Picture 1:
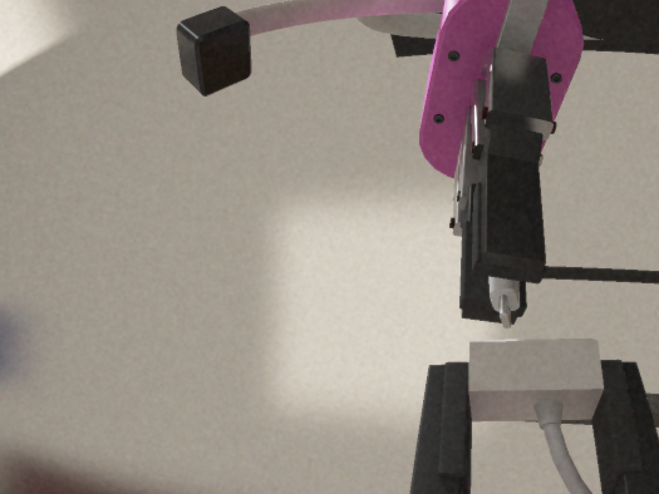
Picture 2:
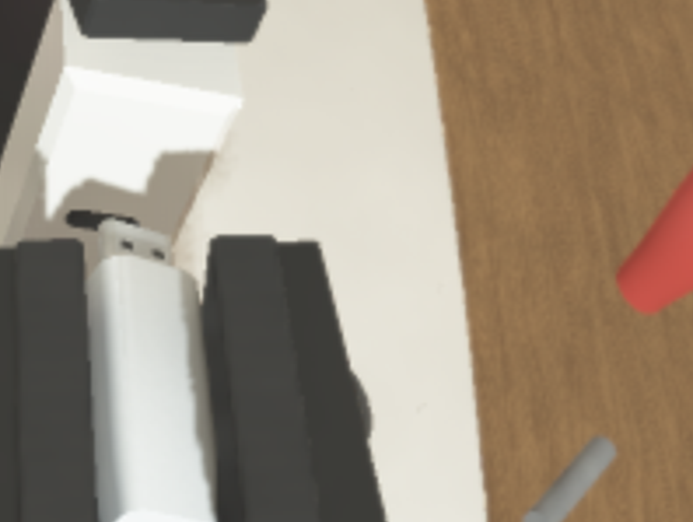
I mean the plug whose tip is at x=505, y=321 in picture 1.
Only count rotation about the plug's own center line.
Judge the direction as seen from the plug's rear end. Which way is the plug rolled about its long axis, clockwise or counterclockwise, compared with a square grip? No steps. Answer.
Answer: Clockwise
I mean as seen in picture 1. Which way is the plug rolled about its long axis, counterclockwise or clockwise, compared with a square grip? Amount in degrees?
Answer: 25 degrees counterclockwise
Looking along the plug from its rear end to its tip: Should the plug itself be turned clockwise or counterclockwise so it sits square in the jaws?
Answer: Counterclockwise
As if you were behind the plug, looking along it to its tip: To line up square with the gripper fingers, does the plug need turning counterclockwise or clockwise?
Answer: Counterclockwise
